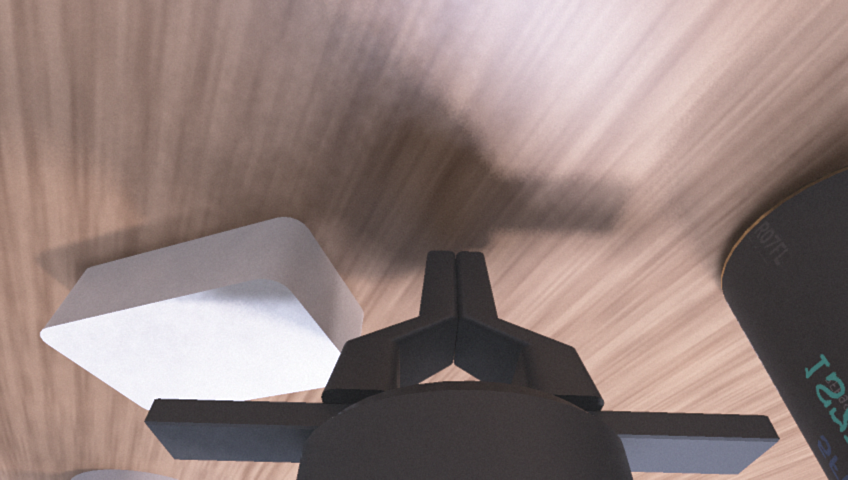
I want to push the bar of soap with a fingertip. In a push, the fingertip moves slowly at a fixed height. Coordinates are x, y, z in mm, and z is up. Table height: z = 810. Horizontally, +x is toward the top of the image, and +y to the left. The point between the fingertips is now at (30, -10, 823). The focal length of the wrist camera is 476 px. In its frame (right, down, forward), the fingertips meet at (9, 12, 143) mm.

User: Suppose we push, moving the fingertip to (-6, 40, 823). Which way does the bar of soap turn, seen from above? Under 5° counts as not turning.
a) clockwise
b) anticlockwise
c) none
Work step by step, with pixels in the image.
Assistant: The push goes from (453, 279) to (306, 346).
In the image, it goes mostly left.
The center of mass is at (217, 325).
The push's line passes below the center of mass.
Pushing left, below the center of mass, turns it clockwise.
Answer: a

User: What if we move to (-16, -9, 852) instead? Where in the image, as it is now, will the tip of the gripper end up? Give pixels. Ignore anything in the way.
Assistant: (446, 440)

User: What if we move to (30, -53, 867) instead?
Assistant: (646, 422)

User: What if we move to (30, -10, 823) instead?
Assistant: (454, 279)

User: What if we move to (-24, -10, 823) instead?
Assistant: (447, 374)
